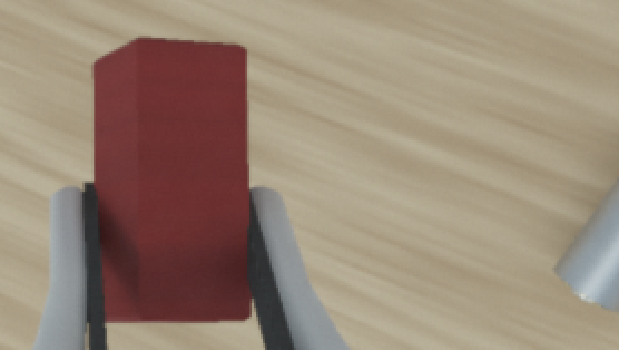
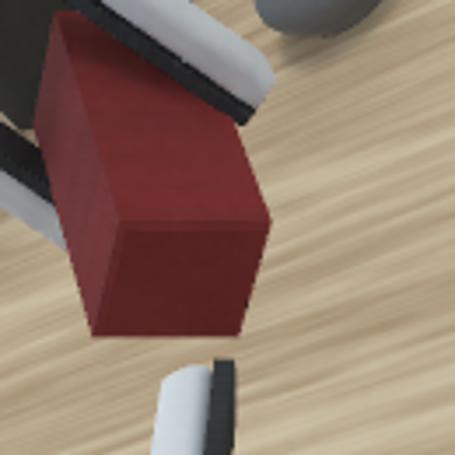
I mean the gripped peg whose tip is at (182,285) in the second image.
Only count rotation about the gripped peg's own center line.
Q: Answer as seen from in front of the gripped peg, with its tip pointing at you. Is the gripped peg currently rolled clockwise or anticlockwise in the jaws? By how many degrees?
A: 19° anticlockwise
